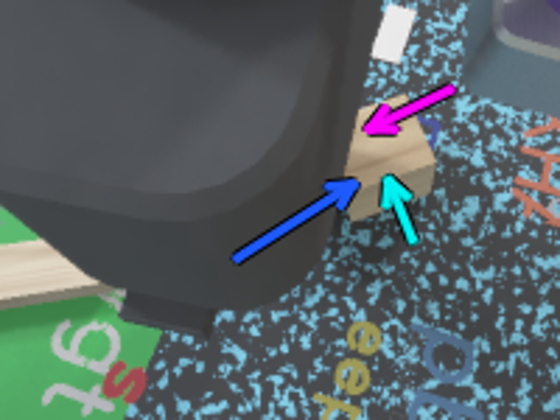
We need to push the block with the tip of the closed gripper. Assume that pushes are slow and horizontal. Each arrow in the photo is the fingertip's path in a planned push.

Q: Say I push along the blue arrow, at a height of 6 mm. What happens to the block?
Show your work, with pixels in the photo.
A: The push goes from [236, 258] to [353, 184].
In the photo, it goes mostly right.
The center of mass is at [378, 158]. Projected to the push's height, it's at [378, 168].
The push's line passes through the center of mass.
Pushing right, through the center of mass, slides it with almost no turn.
Answer: It slides along with almost no turn.
